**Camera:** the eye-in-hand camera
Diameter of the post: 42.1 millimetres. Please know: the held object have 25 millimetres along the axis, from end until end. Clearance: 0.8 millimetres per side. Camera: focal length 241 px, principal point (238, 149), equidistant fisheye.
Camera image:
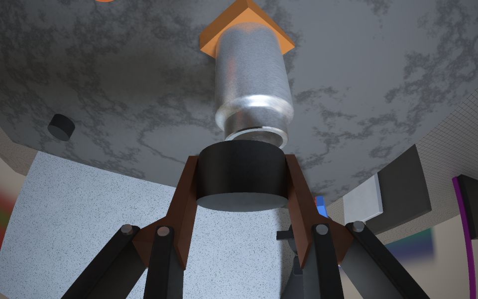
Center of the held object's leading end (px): (241, 159)
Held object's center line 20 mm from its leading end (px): (242, 194)
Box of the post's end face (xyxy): [225, 128, 287, 155]
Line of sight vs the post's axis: 64°
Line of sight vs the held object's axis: 67°

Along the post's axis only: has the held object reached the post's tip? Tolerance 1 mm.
No
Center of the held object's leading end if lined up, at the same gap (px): (258, 170)
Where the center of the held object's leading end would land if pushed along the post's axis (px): (240, 129)
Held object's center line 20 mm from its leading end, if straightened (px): (243, 194)

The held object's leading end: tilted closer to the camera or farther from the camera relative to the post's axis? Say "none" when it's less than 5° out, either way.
none

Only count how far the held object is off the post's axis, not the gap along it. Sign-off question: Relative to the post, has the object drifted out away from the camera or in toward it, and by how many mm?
In toward the camera, 20.4 mm
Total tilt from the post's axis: 2°
